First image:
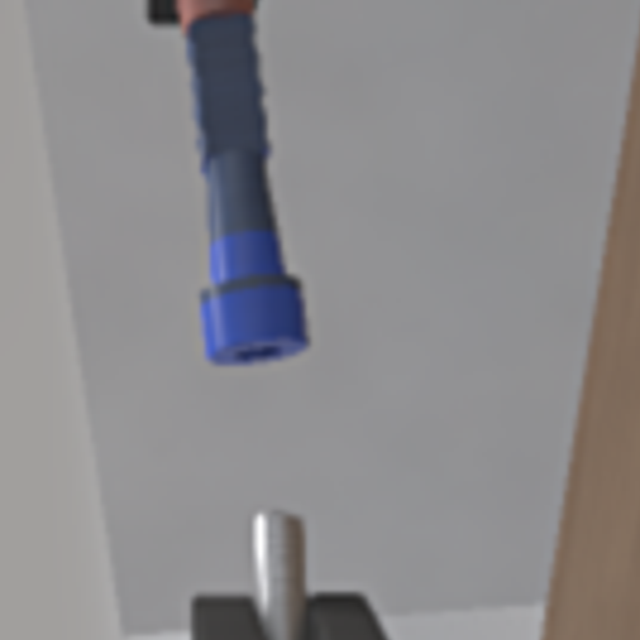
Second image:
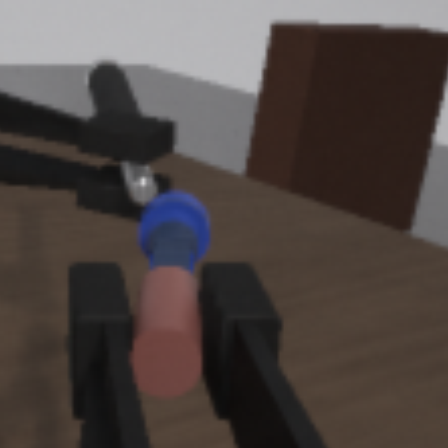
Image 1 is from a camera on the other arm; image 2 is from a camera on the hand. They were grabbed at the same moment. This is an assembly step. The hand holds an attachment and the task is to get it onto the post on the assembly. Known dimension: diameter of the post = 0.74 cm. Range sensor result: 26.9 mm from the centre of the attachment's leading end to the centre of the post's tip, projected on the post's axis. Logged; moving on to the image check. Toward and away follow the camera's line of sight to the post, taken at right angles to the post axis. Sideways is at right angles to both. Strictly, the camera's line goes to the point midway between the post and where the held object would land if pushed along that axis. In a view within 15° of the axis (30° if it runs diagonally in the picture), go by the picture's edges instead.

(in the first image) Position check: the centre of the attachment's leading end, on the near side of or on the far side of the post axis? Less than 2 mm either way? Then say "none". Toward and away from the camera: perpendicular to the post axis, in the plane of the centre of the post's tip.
Far side
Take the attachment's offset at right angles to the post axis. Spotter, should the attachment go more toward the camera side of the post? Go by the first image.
Yes
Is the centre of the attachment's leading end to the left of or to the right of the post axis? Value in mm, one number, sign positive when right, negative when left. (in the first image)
-2.3
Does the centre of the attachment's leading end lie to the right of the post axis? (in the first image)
No
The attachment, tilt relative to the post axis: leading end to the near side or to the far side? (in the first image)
Far side
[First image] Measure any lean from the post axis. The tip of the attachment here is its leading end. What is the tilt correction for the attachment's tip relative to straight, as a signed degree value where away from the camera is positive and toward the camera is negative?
-10°
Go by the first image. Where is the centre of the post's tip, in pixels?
[278, 515]
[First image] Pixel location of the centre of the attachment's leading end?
[258, 353]
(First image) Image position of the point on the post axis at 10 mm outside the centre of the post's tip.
[276, 449]
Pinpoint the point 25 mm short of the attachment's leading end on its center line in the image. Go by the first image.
[239, 195]
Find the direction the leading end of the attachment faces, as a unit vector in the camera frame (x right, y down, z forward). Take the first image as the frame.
[0.11, 0.99, -0.06]
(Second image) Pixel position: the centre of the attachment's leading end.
[174, 224]
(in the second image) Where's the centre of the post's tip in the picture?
[143, 193]
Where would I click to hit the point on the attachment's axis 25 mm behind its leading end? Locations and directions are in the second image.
[172, 254]
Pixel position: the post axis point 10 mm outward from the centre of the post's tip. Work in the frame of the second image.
[147, 206]
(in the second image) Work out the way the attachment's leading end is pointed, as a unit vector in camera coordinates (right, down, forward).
[0.15, -0.26, 0.95]
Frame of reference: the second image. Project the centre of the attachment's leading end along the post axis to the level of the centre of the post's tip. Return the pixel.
[160, 187]
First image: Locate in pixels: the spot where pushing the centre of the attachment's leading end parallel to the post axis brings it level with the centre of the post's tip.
[263, 523]
